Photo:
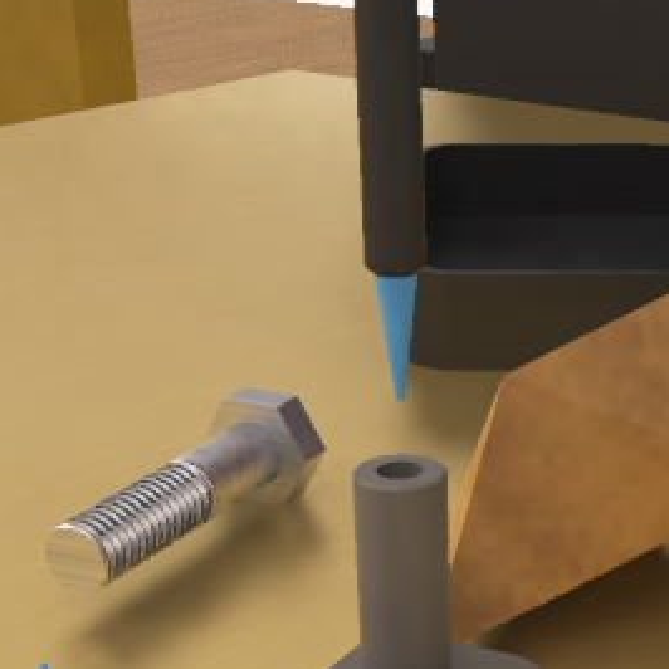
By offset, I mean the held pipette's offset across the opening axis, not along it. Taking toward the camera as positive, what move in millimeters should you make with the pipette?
-9 mm

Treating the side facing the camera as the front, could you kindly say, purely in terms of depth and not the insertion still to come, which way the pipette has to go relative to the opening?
Toward the back

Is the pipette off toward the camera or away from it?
toward
